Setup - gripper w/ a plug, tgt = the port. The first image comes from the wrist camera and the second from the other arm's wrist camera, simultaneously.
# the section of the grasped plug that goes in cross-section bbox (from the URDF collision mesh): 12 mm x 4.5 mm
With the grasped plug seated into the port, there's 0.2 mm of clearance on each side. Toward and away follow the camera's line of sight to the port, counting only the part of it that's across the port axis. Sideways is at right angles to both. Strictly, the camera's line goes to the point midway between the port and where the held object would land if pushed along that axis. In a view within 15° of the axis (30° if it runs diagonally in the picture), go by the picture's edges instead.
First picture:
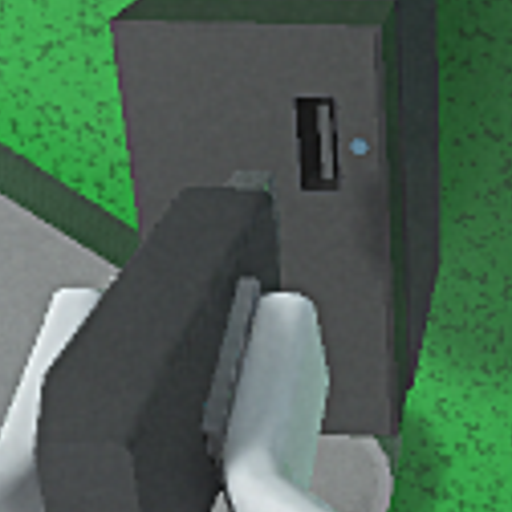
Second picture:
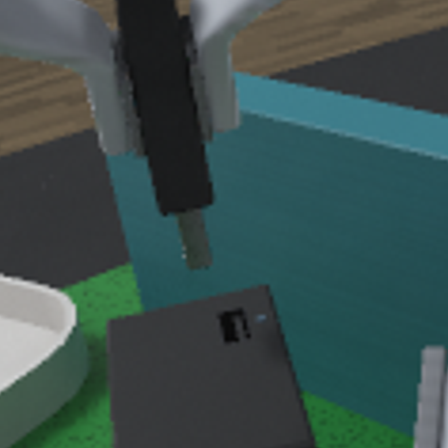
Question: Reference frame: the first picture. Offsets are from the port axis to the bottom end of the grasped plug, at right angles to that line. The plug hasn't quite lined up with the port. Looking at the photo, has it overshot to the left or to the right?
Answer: It has overshot to the left.

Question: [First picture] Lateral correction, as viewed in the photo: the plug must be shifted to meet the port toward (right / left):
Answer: Right

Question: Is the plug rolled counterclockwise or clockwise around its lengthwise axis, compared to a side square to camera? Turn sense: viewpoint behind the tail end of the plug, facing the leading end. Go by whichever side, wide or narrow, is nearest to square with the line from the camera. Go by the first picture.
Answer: Counterclockwise

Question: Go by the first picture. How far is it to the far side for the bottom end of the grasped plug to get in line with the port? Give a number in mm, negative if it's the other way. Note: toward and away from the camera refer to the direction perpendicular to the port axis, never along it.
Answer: -4
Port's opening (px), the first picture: [317, 144]
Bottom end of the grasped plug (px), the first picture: [260, 220]
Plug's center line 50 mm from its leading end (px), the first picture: [110, 488]
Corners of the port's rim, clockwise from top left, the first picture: [294, 96], [334, 97], [339, 191], [301, 190]
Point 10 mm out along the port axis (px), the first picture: [301, 175]
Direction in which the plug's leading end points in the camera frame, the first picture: [0.03, -0.44, 0.90]
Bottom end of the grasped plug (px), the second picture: [198, 254]
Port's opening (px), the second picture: [234, 326]
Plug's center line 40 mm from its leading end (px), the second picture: [152, 37]
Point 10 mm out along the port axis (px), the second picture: [223, 277]
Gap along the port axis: 17 mm
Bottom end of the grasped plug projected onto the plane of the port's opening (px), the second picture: [217, 337]
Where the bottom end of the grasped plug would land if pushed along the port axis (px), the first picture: [291, 165]
